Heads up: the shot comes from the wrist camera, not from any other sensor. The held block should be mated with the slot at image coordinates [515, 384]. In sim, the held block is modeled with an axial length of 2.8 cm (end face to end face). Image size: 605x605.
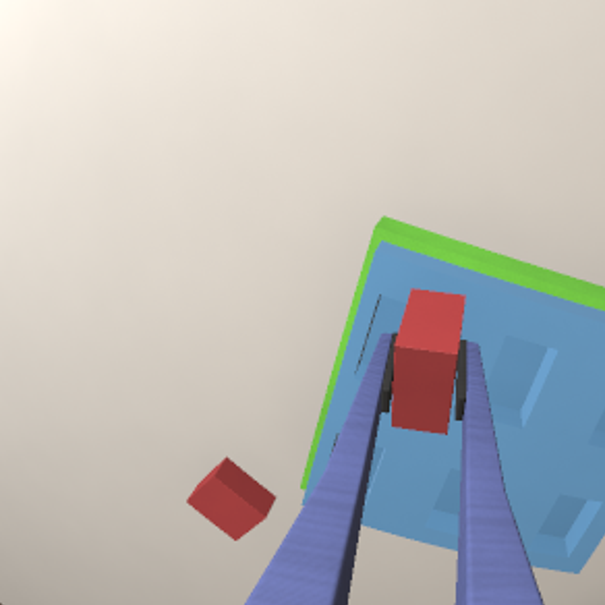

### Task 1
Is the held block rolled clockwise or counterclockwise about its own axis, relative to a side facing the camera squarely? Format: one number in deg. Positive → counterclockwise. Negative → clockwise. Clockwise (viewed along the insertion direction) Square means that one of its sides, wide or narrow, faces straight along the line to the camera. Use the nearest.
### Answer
5
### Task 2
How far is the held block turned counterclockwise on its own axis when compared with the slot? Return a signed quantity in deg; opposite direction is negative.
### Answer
12
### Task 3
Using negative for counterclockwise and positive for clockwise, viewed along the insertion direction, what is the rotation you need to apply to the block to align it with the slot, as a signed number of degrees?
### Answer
+12°
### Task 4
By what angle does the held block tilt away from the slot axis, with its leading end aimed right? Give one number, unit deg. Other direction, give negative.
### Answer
4
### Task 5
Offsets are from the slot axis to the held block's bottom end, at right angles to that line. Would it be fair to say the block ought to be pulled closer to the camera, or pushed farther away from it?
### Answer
pushed
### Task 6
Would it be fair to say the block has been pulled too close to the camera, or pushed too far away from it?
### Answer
pulled
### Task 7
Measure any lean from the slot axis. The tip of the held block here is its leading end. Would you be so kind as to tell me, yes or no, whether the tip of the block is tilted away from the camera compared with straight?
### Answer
No
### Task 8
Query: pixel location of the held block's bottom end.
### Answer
(434, 332)
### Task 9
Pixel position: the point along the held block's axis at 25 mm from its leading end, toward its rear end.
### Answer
(423, 386)
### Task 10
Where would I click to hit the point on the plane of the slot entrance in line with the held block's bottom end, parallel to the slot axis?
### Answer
(436, 322)
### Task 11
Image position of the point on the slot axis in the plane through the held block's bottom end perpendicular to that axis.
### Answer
(516, 396)
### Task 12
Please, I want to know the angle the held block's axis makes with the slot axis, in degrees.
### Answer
13 degrees
